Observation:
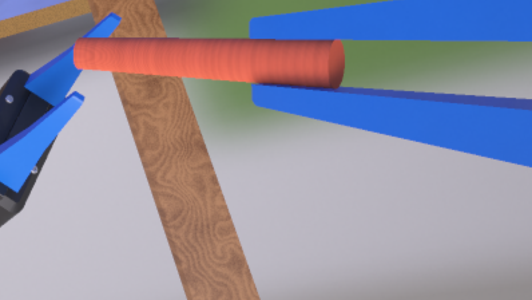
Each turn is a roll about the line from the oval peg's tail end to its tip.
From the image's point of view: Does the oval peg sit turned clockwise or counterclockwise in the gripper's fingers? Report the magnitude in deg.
Clockwise, 7°

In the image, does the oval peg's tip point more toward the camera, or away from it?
Away
